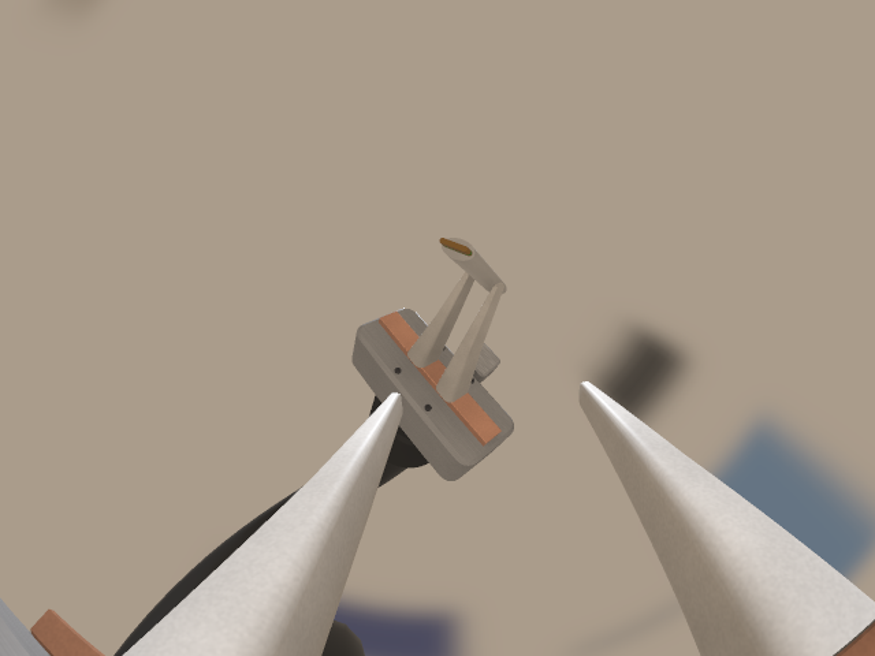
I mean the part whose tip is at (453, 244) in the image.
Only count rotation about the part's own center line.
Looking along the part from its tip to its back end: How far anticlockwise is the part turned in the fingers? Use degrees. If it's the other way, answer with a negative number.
19.1

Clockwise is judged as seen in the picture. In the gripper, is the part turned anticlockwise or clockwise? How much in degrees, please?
19.1 degrees anticlockwise

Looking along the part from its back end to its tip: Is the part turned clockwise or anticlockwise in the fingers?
Clockwise
